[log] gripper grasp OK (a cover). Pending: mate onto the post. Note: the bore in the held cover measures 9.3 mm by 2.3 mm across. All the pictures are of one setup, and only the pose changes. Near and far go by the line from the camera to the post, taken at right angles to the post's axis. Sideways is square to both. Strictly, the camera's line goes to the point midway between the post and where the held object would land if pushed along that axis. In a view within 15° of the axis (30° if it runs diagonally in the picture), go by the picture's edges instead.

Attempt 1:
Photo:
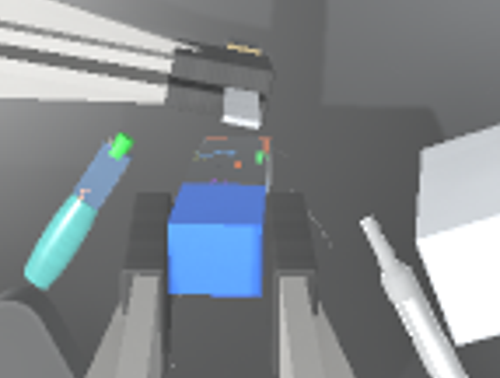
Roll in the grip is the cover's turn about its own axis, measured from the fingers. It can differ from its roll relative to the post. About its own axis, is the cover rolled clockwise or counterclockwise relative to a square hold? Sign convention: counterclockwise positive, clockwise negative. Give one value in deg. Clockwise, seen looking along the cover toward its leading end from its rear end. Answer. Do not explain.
0
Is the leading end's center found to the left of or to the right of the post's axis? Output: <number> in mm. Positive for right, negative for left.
-0.5
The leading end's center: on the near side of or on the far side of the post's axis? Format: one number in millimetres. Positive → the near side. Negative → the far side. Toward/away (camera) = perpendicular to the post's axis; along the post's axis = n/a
-1.2
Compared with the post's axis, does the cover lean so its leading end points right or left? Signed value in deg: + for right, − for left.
2

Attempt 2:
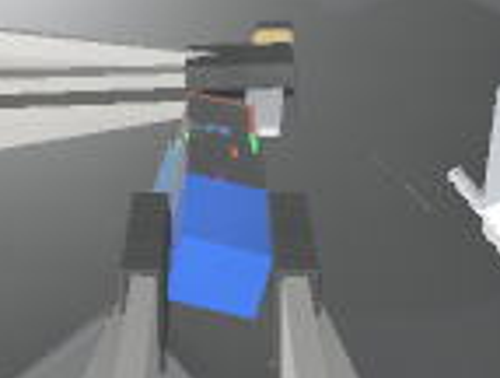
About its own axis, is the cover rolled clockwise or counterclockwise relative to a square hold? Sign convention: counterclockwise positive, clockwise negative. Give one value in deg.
-15
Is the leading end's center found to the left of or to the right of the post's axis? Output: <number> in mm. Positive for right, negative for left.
-9.6
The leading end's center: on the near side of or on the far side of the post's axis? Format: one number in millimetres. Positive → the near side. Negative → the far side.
3.7
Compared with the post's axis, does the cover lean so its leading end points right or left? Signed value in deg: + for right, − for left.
-5

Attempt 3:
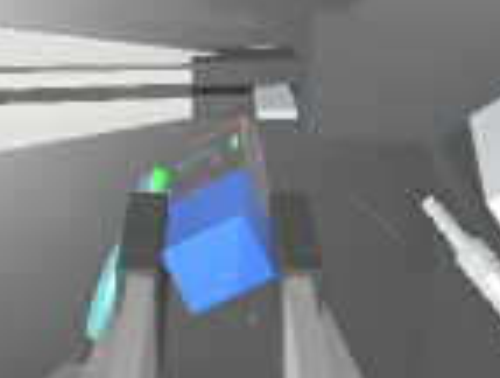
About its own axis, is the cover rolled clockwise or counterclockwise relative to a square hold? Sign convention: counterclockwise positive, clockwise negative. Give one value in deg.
27
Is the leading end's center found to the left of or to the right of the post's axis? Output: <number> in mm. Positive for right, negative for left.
-12.0
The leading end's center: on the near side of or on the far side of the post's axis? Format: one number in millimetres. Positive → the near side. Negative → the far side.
-3.7
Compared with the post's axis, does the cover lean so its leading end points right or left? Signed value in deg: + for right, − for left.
1

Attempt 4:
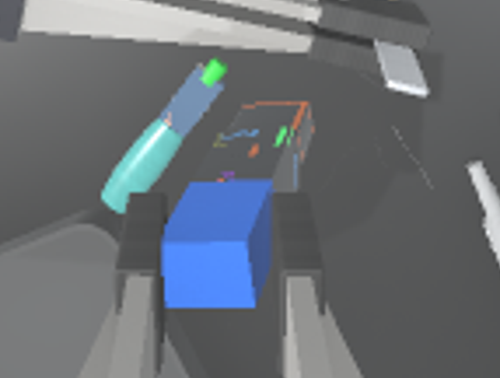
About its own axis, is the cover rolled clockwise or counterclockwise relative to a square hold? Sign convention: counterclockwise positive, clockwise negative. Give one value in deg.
7
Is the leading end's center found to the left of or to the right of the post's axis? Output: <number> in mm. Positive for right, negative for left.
-28.0
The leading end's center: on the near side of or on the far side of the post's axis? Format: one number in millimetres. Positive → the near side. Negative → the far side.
-0.1
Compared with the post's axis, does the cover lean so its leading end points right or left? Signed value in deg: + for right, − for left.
9

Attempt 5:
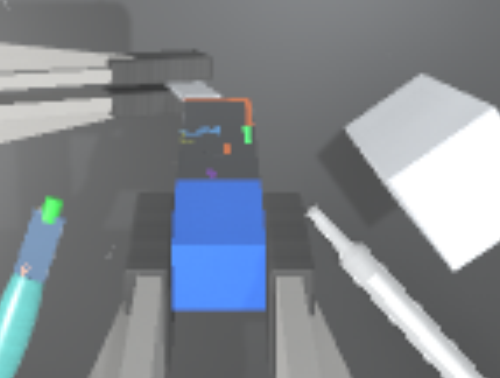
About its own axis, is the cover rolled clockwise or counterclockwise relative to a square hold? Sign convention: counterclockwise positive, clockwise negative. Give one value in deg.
0
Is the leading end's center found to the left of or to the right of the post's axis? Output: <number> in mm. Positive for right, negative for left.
-0.1
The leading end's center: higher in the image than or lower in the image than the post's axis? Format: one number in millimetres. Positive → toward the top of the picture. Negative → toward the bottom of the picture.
-0.1
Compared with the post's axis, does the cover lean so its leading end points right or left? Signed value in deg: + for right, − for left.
10

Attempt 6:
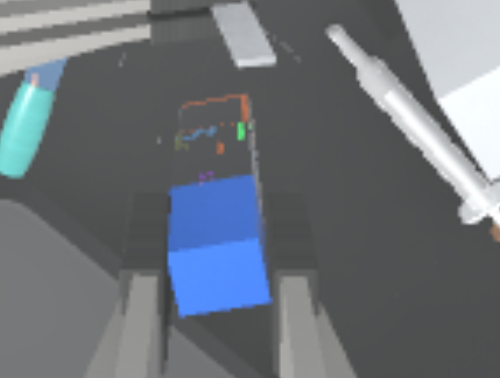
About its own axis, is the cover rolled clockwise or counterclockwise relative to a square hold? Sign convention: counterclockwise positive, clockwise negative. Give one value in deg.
10
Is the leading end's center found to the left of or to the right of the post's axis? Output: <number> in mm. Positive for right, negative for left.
-12.1
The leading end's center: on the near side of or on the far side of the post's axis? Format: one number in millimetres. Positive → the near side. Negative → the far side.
-6.4
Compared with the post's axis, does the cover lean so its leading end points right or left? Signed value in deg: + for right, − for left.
7
